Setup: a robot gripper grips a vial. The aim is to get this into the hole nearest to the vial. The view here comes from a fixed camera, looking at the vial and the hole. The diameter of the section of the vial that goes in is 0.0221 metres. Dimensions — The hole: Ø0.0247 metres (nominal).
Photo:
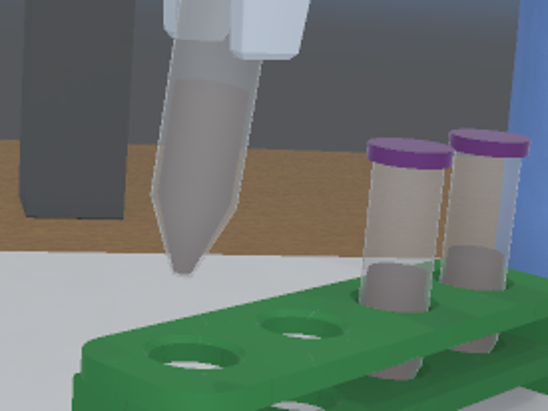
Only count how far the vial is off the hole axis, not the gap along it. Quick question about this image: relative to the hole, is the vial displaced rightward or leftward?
It's displaced leftward.
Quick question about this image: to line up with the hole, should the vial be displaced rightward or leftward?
It should be displaced rightward.
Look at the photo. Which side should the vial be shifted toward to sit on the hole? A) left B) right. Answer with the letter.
B
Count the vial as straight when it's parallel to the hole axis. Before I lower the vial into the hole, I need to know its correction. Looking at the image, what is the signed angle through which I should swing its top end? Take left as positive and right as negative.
5.1°
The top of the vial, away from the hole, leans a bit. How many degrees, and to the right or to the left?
5.1° to the right
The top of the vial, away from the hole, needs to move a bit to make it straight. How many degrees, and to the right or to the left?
5.1° to the left
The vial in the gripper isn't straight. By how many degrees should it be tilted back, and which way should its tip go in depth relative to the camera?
3.2°, tip toward the camera
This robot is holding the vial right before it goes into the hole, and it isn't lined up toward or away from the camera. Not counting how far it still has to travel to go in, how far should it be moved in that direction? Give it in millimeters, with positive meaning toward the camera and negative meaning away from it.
-7.2 mm
